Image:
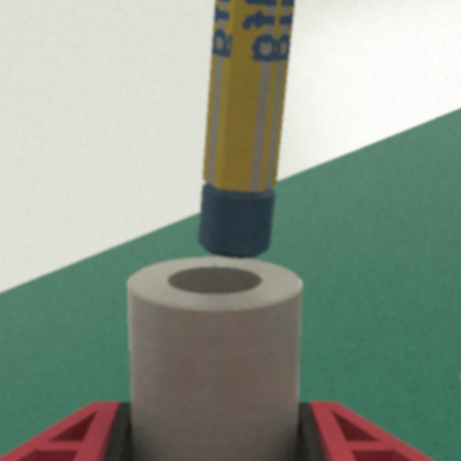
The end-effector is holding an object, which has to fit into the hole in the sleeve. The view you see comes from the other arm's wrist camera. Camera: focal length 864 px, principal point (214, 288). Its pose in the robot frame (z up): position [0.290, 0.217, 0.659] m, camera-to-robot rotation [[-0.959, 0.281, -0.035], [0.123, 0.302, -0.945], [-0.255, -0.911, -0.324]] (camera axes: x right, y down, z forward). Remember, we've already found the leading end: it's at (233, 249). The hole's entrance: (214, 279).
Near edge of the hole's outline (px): (214, 294)
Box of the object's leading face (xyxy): [204, 239, 262, 258]
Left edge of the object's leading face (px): (204, 246)
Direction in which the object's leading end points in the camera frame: [-0.07, 0.93, 0.36]
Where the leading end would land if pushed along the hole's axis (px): (233, 273)

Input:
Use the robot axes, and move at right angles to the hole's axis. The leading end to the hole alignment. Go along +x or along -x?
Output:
+x

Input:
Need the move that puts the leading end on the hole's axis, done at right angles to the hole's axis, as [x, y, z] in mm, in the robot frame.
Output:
[3.1, 3.0, 0.8]

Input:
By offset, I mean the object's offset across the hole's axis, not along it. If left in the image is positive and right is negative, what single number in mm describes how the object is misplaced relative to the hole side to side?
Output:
-3 mm

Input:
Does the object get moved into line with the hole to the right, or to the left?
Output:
left

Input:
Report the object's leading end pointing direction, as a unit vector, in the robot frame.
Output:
[0.32, -0.07, -0.95]

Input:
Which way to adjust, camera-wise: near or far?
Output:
Near.

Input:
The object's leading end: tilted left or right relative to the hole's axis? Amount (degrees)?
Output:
4° left

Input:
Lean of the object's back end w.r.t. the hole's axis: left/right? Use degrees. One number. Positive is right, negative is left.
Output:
4

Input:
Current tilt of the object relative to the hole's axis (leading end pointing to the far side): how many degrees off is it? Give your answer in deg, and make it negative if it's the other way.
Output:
3

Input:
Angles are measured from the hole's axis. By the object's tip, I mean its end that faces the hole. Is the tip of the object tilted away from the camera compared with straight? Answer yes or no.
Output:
yes

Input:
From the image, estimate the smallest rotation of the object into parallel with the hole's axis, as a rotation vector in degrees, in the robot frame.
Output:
[4, 4, 1]
